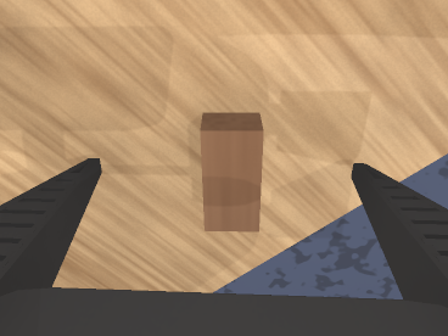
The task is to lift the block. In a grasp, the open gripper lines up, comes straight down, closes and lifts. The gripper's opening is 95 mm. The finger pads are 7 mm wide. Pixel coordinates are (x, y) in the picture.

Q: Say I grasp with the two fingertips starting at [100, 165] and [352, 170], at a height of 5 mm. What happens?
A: It's held firmly, and lifts cleanly.
